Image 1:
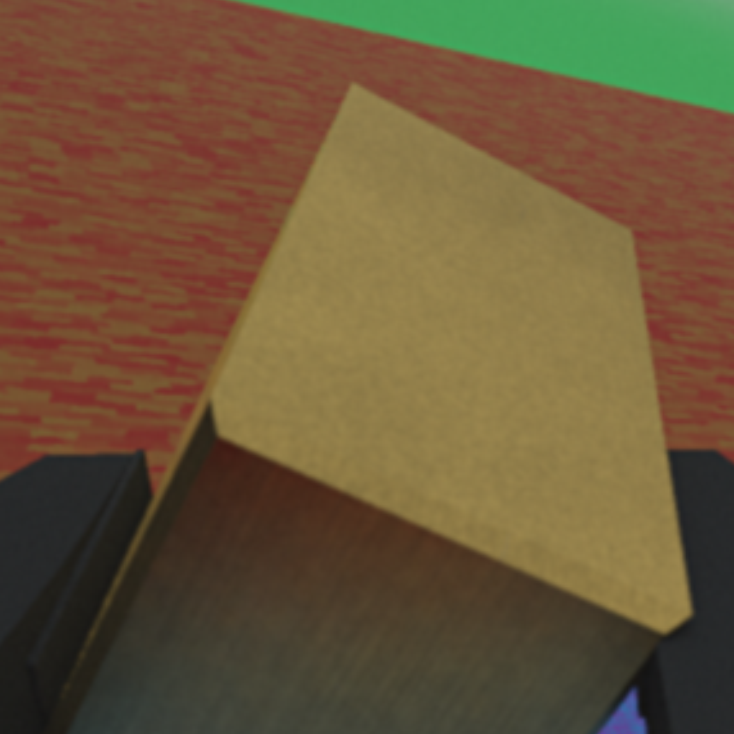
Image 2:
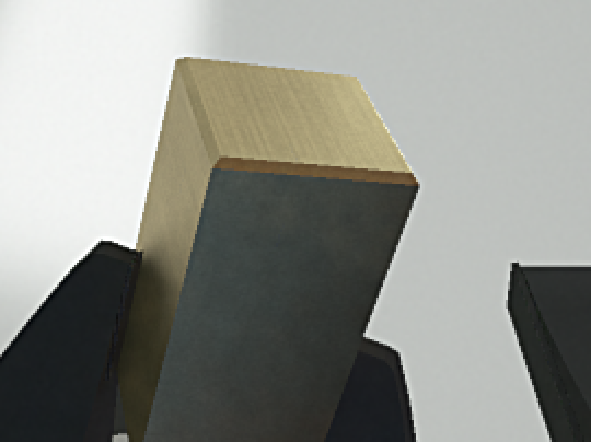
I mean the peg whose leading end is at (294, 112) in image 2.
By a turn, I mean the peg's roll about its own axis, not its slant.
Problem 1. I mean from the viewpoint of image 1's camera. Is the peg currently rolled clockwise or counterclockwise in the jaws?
Clockwise
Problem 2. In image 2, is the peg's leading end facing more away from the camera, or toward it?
Toward
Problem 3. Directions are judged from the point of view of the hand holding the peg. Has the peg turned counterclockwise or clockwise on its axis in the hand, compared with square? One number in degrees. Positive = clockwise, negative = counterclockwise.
30
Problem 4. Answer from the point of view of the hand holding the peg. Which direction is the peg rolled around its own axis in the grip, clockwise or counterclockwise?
Clockwise
